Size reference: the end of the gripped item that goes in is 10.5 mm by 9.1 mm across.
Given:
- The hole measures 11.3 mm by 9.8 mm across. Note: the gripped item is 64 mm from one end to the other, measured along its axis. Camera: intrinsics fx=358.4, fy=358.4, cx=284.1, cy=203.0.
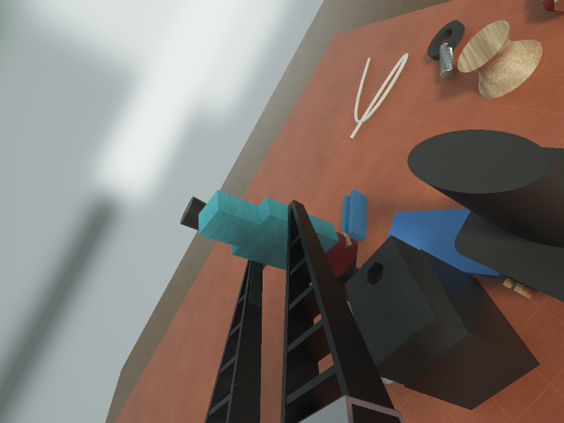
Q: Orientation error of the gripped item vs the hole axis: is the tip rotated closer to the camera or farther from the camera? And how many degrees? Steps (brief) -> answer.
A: If it were straight, the gripped item would be seen about 58° from end-on
It's seen about 46° from end-on
Its tail end leans 58 - 46 = 12° closer to the camera, so its tip points farther from the camera
So: farther, 12°
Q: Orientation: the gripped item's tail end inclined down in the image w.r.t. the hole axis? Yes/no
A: yes
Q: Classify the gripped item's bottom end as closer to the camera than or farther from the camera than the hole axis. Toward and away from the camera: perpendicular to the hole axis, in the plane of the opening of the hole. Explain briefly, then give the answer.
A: Tip at (348, 261), hole at (374, 273)
Gap along the axis ≈ 17.3 mm
Pushed straight in, it lands at (380, 276)
Its miss has a component of 6.0 px closer to the camera
Scale that way ≈ 1.45 px/mm
Offset = 6.0 / 1.45 = 4.1 mm
So: closer
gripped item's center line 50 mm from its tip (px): (246, 225)
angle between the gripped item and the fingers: 78°
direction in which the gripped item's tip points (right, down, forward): [0.79, 0.32, 0.52]
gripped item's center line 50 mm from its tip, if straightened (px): (241, 210)
